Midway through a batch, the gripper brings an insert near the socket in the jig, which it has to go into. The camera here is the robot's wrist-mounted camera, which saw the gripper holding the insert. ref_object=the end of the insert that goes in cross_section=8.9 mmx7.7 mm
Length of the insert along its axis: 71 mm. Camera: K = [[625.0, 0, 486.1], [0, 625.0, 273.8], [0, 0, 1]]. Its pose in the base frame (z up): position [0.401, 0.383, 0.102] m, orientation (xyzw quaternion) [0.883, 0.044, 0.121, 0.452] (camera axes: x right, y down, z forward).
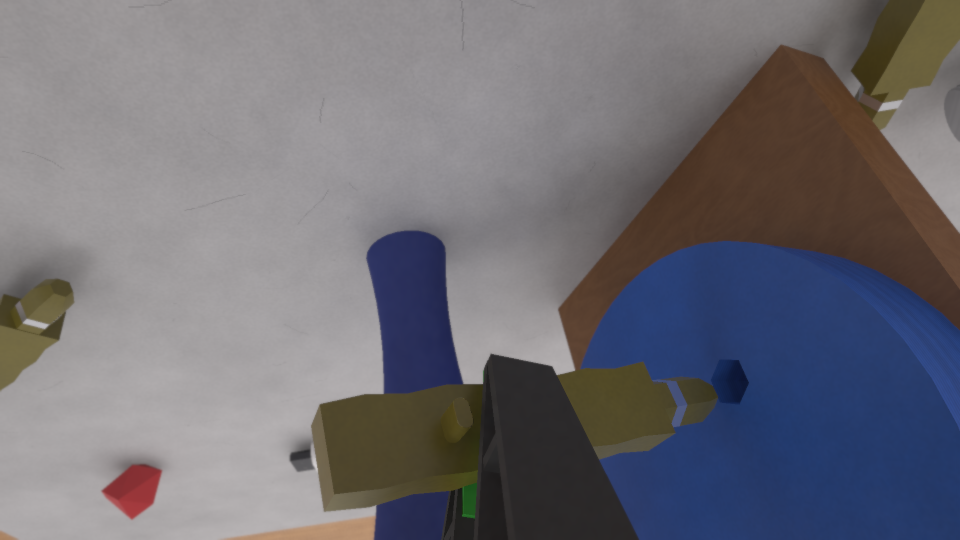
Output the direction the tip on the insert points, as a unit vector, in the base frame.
[0.98, -0.18, -0.12]
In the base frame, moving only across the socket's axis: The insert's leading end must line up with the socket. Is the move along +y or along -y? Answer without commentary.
+y
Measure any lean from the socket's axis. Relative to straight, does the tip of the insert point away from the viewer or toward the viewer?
away
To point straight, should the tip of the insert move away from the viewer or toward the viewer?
toward
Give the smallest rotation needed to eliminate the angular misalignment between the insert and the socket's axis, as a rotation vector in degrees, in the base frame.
[-1, -7, -1]
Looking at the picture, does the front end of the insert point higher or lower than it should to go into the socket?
higher
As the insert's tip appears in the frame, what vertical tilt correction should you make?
Tip tilted down
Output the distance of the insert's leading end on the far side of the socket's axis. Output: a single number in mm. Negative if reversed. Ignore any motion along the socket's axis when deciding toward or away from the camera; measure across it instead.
2.6
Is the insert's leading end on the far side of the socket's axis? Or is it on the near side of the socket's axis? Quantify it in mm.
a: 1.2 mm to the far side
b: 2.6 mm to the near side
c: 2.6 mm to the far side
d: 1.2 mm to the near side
c
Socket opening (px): (729, 381)
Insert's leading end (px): (708, 396)
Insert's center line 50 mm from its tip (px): (463, 435)
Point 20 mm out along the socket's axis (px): (640, 379)
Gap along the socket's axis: 2.7 mm
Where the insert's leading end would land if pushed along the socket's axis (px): (719, 396)
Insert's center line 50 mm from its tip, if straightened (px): (457, 394)
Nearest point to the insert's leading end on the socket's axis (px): (718, 381)
